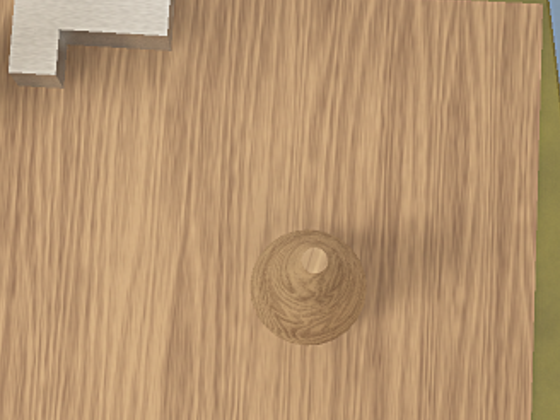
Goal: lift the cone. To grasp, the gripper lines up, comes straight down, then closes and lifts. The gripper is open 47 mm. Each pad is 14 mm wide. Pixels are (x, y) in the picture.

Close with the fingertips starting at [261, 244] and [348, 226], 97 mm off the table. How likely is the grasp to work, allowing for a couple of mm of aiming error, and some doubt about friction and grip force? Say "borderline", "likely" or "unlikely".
unlikely
